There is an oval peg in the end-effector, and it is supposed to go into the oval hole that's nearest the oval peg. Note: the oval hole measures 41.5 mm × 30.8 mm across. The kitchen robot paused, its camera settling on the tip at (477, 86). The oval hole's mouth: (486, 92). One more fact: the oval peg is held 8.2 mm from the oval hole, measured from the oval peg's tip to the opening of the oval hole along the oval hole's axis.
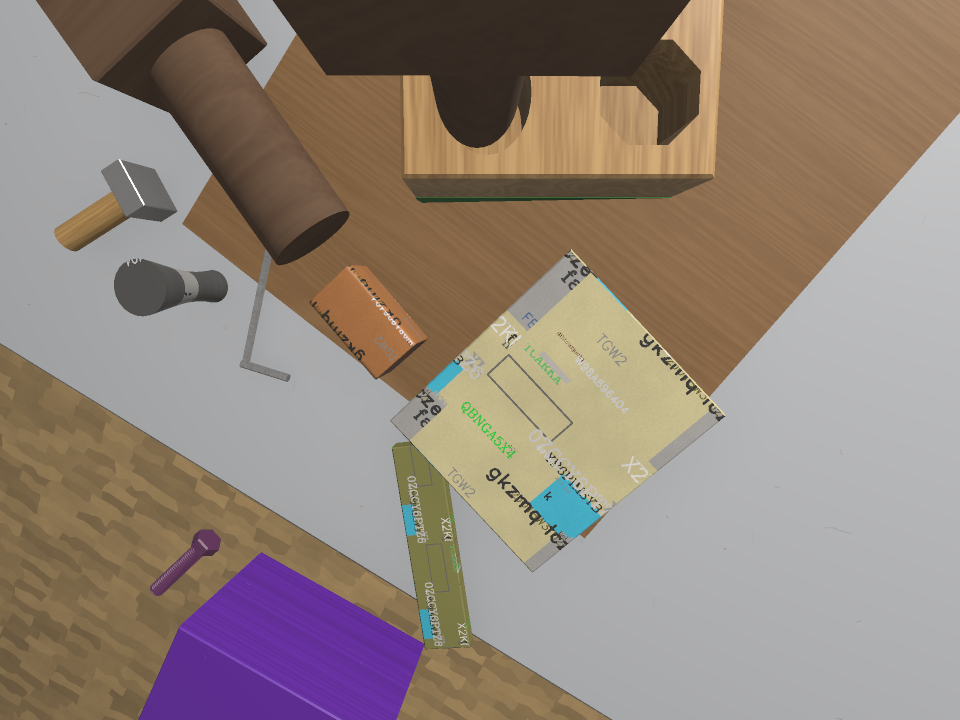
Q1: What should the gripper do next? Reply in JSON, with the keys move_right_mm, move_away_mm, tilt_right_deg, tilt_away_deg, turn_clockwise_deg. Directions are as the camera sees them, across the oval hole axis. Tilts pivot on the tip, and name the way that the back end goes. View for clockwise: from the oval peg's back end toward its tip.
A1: {"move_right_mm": 3.4, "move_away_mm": 0.7, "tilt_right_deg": 0, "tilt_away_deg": 0, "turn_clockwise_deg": 0}

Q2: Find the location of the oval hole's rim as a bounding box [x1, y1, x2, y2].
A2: [442, 29, 531, 154]

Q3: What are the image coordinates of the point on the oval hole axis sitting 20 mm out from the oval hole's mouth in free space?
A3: (487, 71)

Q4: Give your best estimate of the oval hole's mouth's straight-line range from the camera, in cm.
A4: 21.8 cm

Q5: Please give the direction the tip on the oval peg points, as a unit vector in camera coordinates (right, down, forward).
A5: [-0.01, -0.14, 0.99]

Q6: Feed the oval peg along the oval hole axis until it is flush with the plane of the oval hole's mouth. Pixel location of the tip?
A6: (477, 94)
